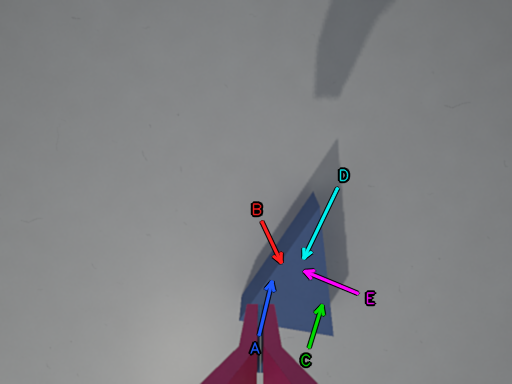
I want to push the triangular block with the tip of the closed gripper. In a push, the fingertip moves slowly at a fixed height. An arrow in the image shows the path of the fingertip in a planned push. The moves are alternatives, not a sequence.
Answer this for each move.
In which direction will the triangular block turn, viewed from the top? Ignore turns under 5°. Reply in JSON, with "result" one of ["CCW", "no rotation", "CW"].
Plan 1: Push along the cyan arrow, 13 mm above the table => {"result": "CCW"}
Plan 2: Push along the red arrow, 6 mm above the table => {"result": "no rotation"}
